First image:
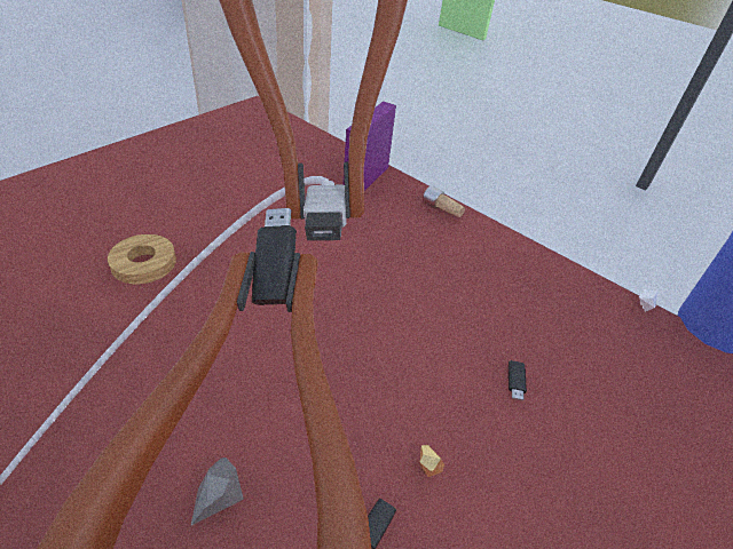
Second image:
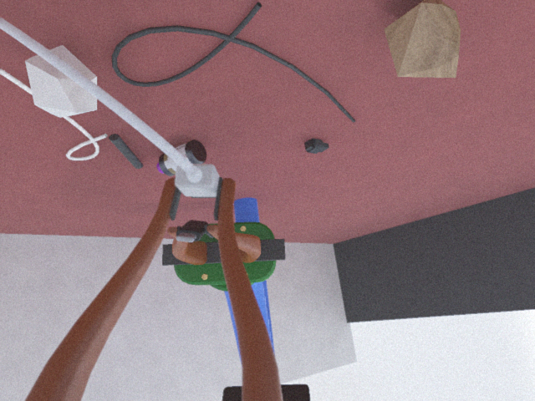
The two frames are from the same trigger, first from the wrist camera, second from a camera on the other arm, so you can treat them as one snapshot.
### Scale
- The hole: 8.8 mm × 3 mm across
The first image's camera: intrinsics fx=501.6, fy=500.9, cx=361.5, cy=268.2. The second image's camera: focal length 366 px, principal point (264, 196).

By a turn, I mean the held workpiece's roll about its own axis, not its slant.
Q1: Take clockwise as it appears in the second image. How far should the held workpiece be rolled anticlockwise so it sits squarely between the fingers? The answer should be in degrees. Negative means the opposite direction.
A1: 9.0
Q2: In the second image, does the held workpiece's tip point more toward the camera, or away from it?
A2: Toward
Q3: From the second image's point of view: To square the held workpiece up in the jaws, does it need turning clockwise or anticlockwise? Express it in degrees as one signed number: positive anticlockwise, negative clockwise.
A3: 9.0
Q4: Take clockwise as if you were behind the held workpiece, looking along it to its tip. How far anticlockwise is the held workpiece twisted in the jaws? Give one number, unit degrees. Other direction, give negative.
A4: 9.0
